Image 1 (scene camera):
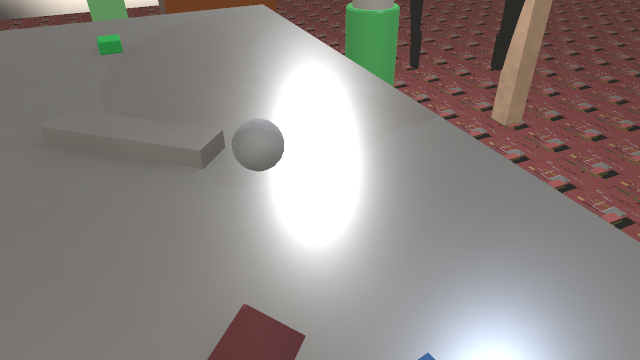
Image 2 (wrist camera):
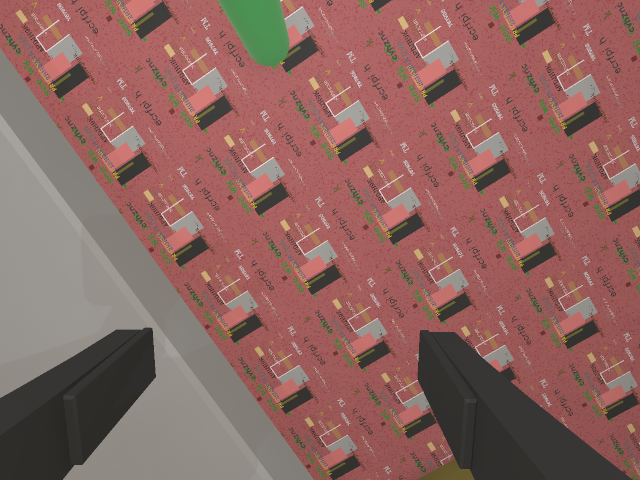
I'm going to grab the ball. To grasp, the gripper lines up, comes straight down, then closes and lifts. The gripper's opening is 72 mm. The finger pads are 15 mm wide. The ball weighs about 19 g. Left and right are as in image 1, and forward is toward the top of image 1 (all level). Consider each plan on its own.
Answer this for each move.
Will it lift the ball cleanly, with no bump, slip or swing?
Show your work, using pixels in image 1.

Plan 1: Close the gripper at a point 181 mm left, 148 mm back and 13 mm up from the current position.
Open fingertips: (211, 116) and (307, 122)
Their height above the table: 41 mm
Way in: clear.
Between the pads: nothing. They close 2 mm short of it.
Answer: No.

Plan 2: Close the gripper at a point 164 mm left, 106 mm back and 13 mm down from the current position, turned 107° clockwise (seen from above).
Open fingertips: (264, 145) and (307, 110)
Their height above the table: 15 mm
Way in: a finger hits the ball at (257, 120).
Answer: No.

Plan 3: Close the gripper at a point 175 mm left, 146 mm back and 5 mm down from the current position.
Open fingertips: (223, 138) and (317, 144)
Their height above the table: 23 mm
Way in: clear.
The fingers overlap it by 17 mm from their tips.
Width at the pads: 38 mm
Once gripped, the pads press on it about 10° from head-on.
Weight: about 19 g
Center of mass: (258, 144), 1 mm horizontally from the middle of where it's gripped
The pads can hold that.
Answer: Yes.

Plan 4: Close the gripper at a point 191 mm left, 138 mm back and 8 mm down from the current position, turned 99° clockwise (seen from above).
Open fingertips: (227, 162) and (269, 120)
Their height above the table: 20 mm
Way in: clear.
The fingers overlap it by 19 mm from their tips.
Width at the pads: 38 mm
Once gripped, the pads press on it about 10° from head-on.
Weight: about 19 g
Center of mass: (258, 144), 9 mm horizontally from the middle of where it's gripped
The pads can hold that.
Answer: Yes.

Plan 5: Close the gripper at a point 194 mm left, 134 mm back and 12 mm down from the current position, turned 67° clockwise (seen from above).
Open fingertips: (243, 122) and (251, 164)
Their height above the table: 16 mm
Way in: clear.
The fingers overlap it by 23 mm from their tips.
Width at the pads: 38 mm
Once gripped, the pads press on it head-on.
Weight: about 19 g
Center of mass: (258, 144), 8 mm horizontally from the middle of where it's gripped
The pads can hold that.
Answer: Yes.
